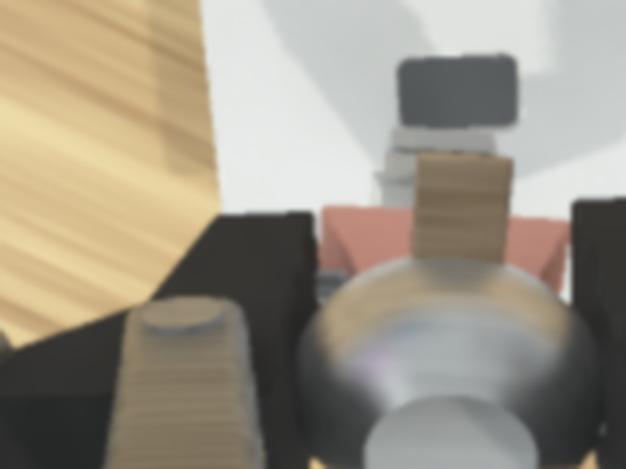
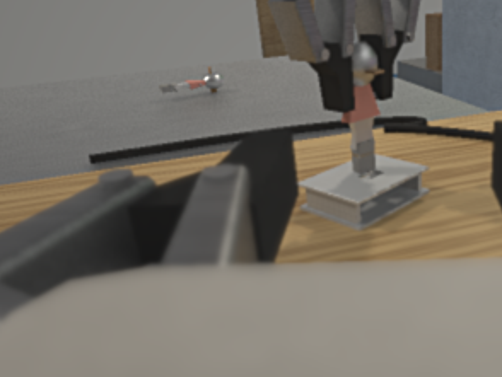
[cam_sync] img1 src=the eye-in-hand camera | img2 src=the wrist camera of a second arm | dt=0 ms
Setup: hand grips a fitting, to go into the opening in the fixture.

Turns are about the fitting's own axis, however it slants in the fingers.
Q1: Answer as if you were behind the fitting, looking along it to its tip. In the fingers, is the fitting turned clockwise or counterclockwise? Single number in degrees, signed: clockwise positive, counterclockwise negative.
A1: 6
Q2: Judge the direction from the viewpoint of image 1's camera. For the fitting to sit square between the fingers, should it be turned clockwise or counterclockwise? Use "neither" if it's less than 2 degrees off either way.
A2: Counterclockwise
